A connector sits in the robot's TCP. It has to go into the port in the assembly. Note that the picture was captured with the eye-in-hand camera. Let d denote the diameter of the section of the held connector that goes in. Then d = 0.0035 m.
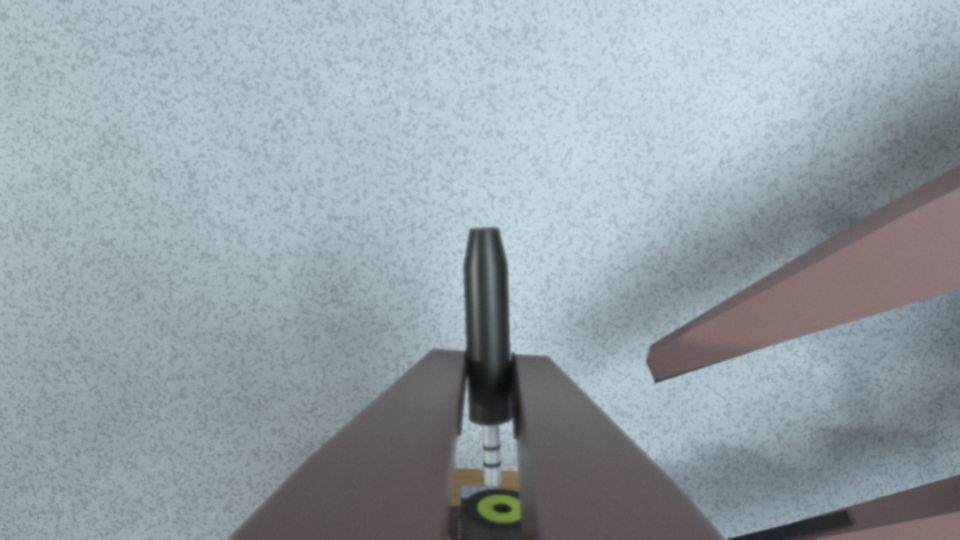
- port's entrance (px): [502, 508]
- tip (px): [492, 484]
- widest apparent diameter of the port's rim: 20 px
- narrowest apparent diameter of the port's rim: 10 px
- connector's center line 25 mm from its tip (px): [488, 363]
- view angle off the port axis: 59°
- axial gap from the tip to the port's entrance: 3.1 mm
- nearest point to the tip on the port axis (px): [503, 494]
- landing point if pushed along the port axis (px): [491, 498]
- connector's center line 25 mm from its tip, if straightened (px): [500, 366]

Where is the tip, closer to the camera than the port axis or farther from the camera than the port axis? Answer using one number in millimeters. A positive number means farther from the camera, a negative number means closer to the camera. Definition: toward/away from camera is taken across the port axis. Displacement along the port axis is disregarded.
3.5

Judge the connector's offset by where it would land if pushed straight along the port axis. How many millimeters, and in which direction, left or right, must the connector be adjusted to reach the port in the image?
2.2 mm, right

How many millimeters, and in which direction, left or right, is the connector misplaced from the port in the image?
2.2 mm, left

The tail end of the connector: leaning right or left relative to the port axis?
left

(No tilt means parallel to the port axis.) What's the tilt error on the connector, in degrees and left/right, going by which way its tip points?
5° right

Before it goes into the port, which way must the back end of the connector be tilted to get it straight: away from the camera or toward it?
The back end must be tilted 3° toward the camera.

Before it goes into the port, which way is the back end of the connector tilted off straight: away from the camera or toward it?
The back end is tilted 3° away from the camera.
